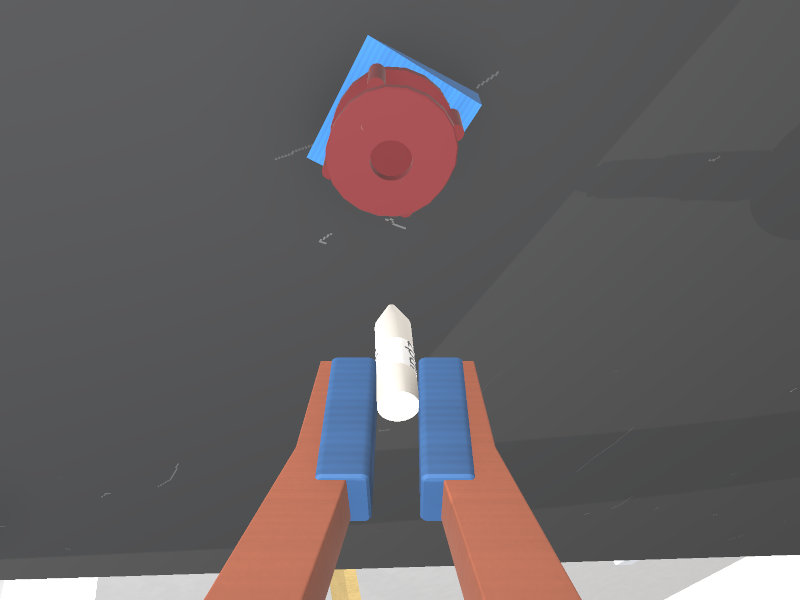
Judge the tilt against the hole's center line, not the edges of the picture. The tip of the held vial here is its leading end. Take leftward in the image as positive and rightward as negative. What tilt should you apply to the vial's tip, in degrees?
-3°
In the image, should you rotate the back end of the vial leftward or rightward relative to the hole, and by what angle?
Leftward, 3°
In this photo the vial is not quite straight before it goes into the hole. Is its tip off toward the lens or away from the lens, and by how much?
Away from the lens, 2°
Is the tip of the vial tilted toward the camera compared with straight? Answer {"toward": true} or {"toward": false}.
{"toward": false}
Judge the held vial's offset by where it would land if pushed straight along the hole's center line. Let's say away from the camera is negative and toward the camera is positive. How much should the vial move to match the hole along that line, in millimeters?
+24.9 mm
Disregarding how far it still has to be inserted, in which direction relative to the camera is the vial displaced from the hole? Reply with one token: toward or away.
away
